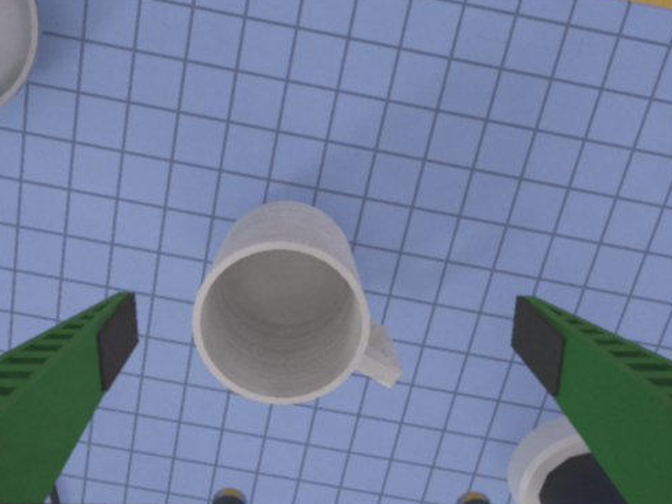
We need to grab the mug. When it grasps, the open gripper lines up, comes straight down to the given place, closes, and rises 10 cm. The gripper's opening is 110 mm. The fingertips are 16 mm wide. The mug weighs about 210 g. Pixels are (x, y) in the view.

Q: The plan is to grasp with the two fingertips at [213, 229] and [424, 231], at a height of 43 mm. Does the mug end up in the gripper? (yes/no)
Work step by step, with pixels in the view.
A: Way in: clear.
The fingers overlap it by 35 mm from their tips.
They meet a corner or a slope.
That's too steep for friction to hold.
Answer: no
